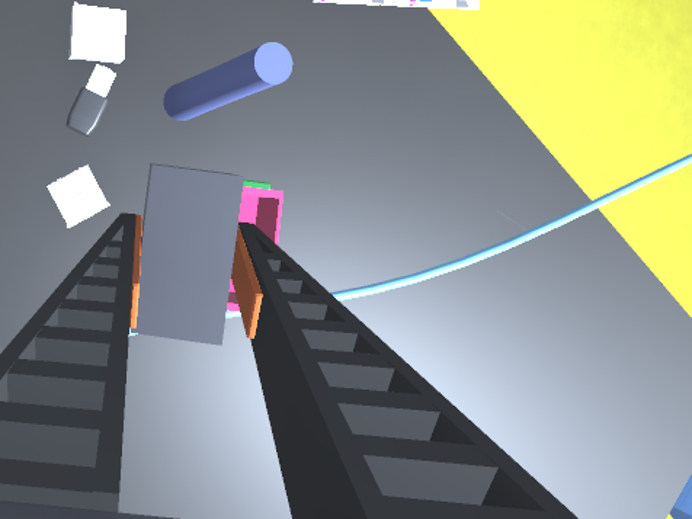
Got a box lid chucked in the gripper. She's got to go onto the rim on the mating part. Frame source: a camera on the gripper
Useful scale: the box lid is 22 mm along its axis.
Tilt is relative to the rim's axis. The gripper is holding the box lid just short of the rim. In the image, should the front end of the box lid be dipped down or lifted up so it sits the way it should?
down
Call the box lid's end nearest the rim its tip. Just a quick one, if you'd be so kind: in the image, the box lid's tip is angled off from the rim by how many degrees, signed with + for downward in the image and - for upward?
-4°
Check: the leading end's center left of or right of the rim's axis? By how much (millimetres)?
22.5 mm left
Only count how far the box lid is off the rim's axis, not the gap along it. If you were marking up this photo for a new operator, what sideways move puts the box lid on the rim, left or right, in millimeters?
Right, 22.5 mm
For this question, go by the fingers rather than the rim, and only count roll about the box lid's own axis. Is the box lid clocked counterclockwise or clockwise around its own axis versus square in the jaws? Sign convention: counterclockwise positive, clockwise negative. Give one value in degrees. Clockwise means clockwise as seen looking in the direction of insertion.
-3
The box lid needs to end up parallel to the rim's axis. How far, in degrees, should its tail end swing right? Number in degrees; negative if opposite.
5
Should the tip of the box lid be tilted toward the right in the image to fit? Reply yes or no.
no
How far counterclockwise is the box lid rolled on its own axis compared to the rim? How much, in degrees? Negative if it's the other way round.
0
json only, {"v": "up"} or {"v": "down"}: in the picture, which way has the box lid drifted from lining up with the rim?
{"v": "up"}
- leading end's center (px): (180, 240)
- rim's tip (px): (248, 249)
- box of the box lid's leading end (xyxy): [131, 163, 229, 318]
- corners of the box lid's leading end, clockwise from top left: (150, 163), (229, 173), (210, 318), (131, 307)
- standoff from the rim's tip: 2.9 mm
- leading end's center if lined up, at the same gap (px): (251, 250)
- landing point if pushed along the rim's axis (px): (178, 239)
